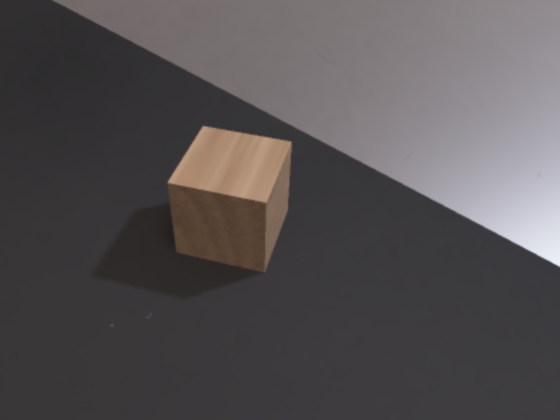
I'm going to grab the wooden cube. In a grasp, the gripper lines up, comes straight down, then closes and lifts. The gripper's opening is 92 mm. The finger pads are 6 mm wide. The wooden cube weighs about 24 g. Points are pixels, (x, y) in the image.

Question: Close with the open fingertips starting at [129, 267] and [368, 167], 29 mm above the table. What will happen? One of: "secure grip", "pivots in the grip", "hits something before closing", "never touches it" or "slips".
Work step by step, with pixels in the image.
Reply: Way in: clear.
The fingers overlap it by 6 mm from their tips.
They meet a corner or a slope.
That's too steep for friction to hold.
Answer: slips
